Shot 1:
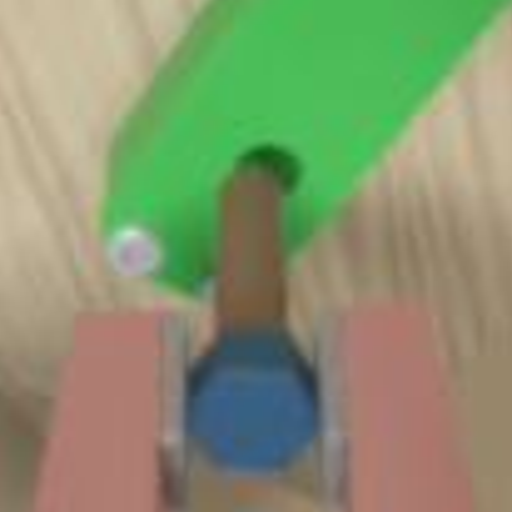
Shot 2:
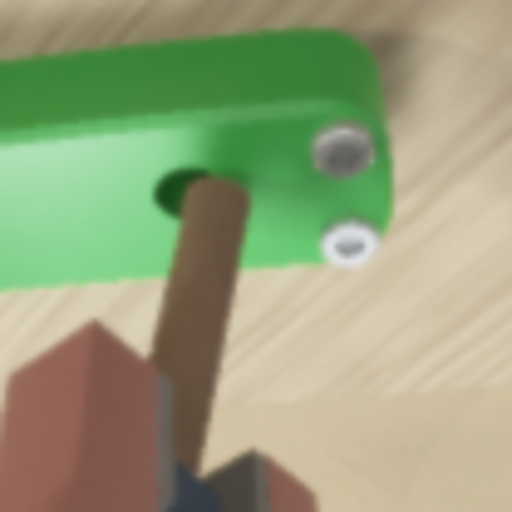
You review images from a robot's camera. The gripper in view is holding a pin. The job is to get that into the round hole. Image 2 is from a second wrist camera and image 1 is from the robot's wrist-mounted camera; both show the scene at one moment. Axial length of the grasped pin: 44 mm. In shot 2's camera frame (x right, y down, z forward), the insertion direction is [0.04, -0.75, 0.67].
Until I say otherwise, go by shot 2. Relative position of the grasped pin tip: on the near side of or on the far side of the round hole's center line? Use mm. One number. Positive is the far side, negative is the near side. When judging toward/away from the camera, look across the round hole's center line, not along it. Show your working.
Shot 2: leading end at (219, 200), round hole at (188, 194)
Shot 1: leading end at (249, 195), round hole at (267, 172)
Let g be the gap along the axis, d the offset away from shot 2's camera, and s the offset to the right in shot 2
s ≈ 3.4 mm
In shot 2 it looks 0.5 mm out along the axis: 0.65 g + 0.76 d - 0.01 s = 0.5
In shot 1 it looks 2.6 mm out along the axis: 0.62 g - 0.53 d + 0.59 s = 2.6
Solving: g = 0.9 mm, d = -0.1 mm
=> -0.1
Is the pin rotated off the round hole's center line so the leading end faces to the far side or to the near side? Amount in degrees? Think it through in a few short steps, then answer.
Leading end at (219, 200)
20 mm back along its center line: (187, 346)
If it were straight, that would be at (218, 332)
The difference has a component of 18.2 px to the far side
At about 6.81 px/mm, that's 18.2 / 6.81 = 2.7 mm
Its tail end leans asin(2.7 / 20) = 8° that way, so its leading end points to the near side
=> 8 degrees to the near side
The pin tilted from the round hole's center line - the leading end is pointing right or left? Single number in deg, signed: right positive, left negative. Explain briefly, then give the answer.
Leading end at (219, 200)
20 mm back along its center line: (187, 346)
If it were straight, that would be at (218, 332)
The difference has a component of 30.9 px left
At about 9.88 px/mm, that's 30.9 / 9.88 = 3.1 mm
Its tail end leans asin(3.1 / 20) = 9° that way, so its leading end points right
=> 9
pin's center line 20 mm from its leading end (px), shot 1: (250, 284)
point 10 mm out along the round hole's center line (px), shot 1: (269, 229)
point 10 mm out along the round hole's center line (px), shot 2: (186, 256)
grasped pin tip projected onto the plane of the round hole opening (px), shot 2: (219, 195)
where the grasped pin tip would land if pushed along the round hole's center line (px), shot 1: (249, 190)
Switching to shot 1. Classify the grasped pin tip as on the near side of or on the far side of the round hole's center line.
far side
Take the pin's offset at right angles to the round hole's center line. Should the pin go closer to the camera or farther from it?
Closer
